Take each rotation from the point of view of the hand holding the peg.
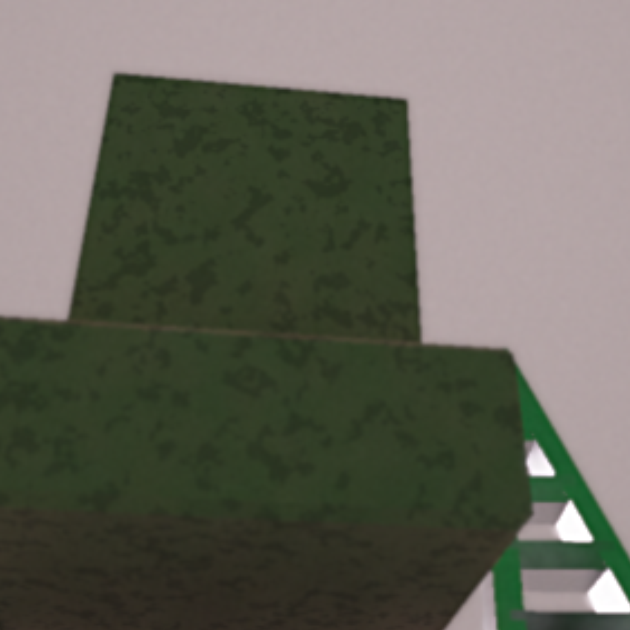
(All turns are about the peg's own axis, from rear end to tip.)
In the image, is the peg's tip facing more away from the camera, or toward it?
Away

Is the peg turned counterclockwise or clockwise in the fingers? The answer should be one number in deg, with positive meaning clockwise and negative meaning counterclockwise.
9
